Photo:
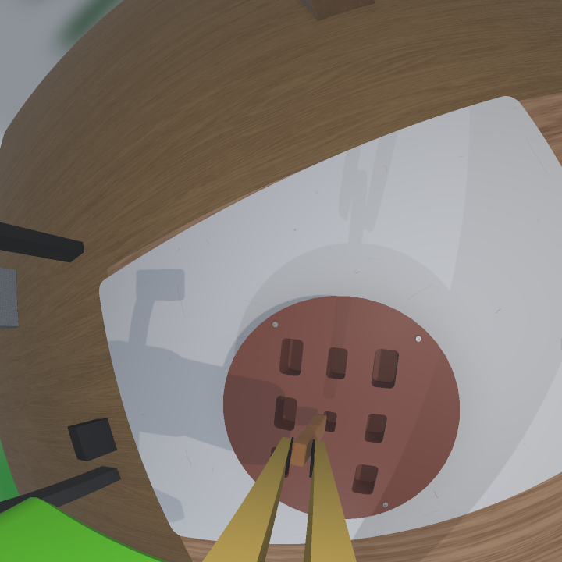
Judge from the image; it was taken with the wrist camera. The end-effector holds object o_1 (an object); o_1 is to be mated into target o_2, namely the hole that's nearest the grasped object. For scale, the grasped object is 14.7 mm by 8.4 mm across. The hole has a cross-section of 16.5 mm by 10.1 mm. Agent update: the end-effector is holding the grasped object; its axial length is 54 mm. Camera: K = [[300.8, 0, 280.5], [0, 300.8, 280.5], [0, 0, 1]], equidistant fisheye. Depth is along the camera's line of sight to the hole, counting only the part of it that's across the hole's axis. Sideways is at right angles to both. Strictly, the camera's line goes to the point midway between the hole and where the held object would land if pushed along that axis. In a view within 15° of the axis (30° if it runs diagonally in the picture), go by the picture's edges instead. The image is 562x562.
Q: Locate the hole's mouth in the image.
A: (329, 421)

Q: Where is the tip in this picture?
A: (320, 423)

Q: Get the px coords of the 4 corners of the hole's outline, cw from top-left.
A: (324, 410), (337, 412), (334, 432), (321, 430)

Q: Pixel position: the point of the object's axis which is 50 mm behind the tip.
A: (299, 452)

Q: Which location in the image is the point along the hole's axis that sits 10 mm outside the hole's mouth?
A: (326, 426)

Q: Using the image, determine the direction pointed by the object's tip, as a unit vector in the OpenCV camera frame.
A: [0.35, 0.10, 0.93]

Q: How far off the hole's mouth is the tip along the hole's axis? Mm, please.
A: 13.0 mm

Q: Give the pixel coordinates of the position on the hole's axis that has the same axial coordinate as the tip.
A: (325, 427)

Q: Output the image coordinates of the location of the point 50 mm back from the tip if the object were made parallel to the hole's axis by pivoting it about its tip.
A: (299, 452)

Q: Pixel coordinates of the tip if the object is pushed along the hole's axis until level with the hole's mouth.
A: (324, 417)

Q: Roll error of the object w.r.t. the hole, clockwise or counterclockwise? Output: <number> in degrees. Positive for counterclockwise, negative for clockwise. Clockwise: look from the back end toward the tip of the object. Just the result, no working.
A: 0
